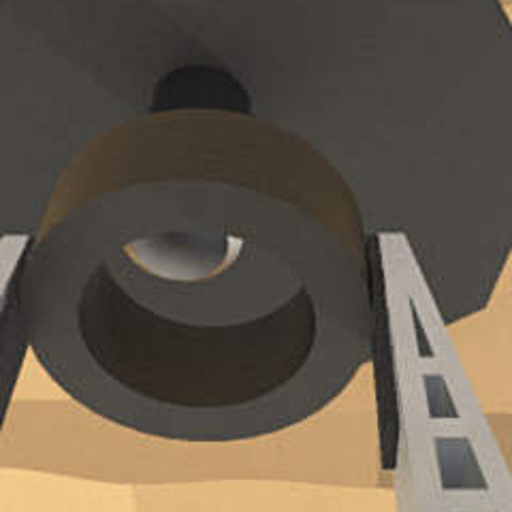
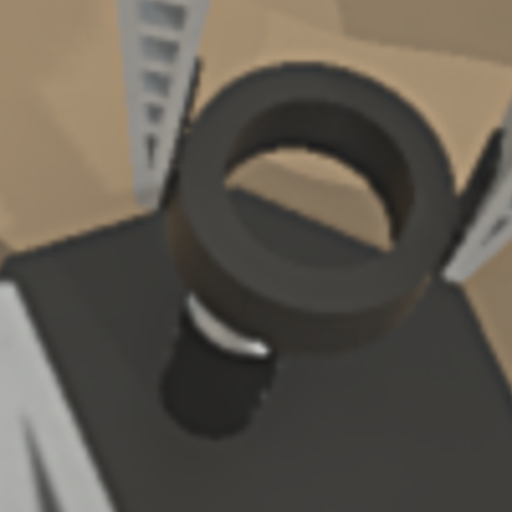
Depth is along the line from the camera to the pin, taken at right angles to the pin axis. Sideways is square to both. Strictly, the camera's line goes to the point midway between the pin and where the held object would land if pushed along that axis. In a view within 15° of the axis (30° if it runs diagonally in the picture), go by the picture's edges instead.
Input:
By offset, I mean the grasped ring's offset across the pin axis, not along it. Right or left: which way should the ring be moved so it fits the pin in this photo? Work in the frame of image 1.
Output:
left
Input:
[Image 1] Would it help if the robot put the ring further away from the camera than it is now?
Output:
Yes
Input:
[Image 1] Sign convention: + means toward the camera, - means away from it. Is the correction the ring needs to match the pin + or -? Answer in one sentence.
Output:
The correction is -.
